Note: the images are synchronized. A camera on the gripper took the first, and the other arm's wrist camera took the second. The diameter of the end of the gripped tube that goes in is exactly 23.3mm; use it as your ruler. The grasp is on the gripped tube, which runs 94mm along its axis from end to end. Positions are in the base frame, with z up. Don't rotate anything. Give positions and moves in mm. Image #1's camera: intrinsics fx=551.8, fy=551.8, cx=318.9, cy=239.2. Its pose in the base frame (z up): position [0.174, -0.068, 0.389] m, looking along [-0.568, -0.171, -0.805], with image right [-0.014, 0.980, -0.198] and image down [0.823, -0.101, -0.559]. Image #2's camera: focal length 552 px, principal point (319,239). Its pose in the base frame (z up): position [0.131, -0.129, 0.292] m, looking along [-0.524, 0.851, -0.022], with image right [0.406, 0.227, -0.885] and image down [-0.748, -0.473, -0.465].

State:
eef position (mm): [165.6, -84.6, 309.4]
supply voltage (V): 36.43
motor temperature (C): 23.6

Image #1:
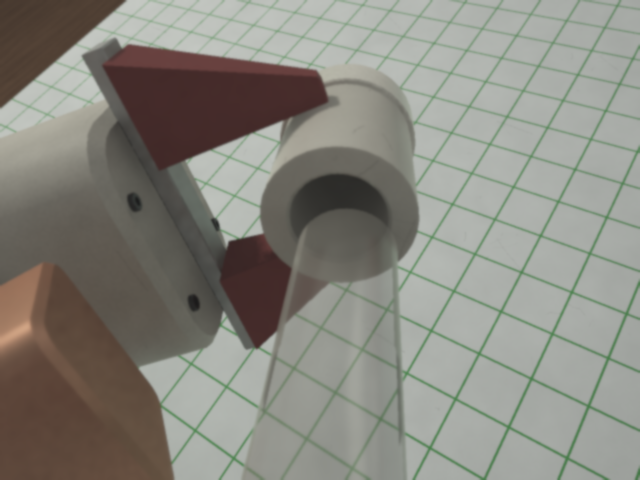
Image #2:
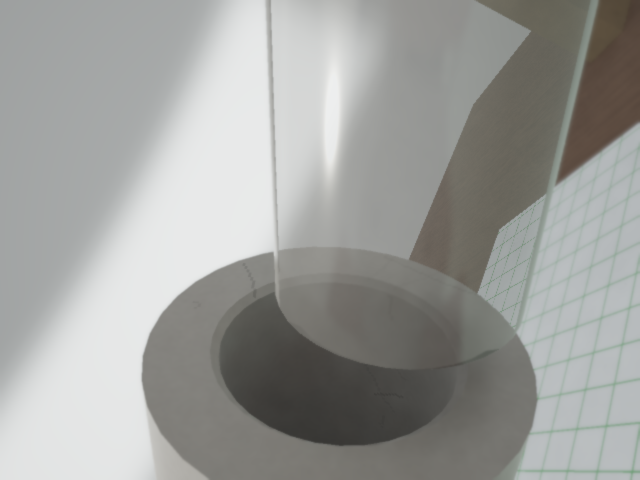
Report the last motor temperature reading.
23.6 C

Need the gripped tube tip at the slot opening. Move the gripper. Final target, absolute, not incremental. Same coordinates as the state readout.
[158.2, -86.3, 311.8]
